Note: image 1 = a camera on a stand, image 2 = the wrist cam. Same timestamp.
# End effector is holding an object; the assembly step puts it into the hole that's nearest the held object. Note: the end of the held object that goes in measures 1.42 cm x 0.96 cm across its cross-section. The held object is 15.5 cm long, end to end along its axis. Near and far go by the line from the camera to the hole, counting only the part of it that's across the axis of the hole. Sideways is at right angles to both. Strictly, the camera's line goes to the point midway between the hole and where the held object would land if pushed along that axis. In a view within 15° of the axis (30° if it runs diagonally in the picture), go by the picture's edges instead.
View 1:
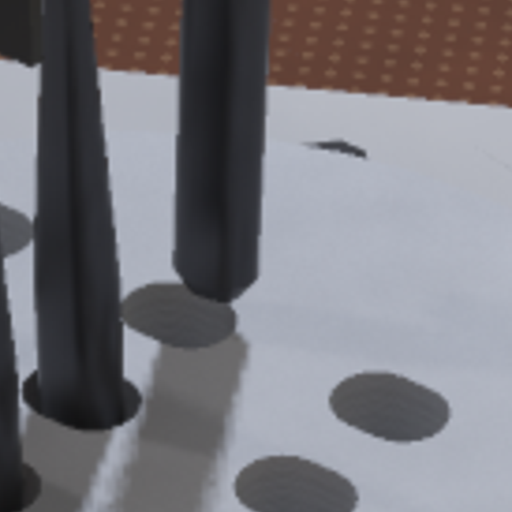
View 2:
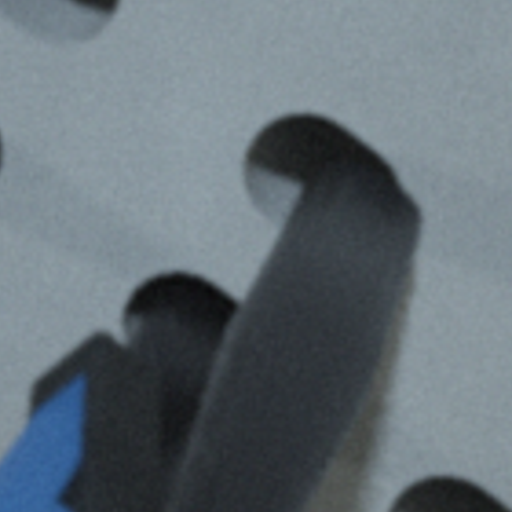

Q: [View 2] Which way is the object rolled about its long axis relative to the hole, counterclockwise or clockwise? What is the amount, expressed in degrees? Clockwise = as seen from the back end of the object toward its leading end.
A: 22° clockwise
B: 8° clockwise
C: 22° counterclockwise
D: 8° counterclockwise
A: D

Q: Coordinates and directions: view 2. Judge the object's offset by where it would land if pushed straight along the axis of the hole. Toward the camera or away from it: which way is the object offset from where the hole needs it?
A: Toward

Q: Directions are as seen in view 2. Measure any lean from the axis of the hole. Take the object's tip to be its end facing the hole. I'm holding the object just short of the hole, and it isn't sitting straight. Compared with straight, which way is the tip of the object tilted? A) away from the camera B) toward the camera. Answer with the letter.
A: A

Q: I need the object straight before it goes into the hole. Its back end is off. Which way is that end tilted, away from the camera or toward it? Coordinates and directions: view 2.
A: Toward the camera.

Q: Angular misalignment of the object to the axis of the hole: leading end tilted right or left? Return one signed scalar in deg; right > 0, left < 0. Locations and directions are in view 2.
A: 0

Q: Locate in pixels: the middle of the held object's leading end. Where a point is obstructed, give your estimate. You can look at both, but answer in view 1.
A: (214, 290)

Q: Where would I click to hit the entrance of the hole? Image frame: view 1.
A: (178, 314)

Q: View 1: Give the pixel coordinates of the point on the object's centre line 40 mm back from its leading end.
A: (223, 67)

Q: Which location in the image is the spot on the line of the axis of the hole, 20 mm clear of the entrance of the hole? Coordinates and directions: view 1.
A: (176, 212)

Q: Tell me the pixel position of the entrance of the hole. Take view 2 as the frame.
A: (322, 187)

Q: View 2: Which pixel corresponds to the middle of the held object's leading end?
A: (366, 203)

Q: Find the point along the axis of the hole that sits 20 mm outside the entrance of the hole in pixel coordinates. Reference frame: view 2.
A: (290, 250)

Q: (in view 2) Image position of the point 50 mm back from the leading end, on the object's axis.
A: (305, 344)

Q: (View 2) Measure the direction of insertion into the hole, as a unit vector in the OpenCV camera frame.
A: [0.21, -0.42, 0.88]

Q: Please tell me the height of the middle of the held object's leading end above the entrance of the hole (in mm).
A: 4.7 mm

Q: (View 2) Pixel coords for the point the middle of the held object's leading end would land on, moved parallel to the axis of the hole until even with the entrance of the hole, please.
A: (372, 189)

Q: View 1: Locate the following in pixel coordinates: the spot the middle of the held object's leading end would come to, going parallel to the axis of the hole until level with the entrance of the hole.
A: (215, 314)

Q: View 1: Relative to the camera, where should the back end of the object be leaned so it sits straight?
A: Toward the camera

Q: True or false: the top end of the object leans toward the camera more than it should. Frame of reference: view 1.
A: False
